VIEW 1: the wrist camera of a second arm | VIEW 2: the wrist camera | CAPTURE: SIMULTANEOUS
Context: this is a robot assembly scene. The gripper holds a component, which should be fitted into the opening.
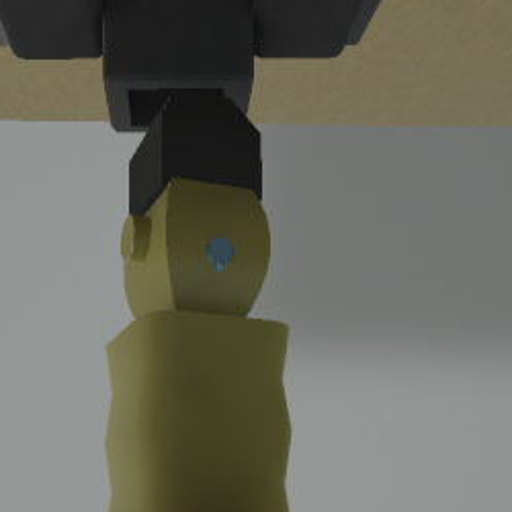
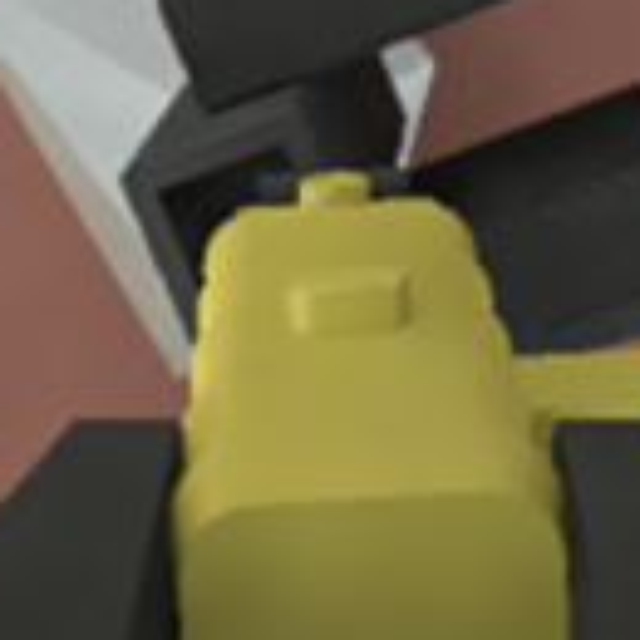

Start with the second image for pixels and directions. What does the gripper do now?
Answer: Tilt the component's back end 5 deg left and 5 deg to the far side, pivoting on its tip. Roll it 20 deg counterclockwise, as seen from its back end. Move the component 5 mm left and 3 mm to the far side. Then slide it straight in.
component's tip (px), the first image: [192, 107]
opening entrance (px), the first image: [178, 108]
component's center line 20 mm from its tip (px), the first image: [194, 321]
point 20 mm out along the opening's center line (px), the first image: [179, 314]
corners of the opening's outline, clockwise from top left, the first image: [127, 89], [229, 88], [224, 126], [131, 126]
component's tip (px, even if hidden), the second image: [333, 225]
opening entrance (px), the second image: [246, 229]
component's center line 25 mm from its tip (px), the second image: [345, 345]
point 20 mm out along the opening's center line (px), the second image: [199, 336]
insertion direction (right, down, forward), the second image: [0.07, -0.16, 0.98]
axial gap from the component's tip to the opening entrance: 2 mm
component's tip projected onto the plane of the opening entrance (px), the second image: [336, 215]
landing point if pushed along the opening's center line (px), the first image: [192, 82]
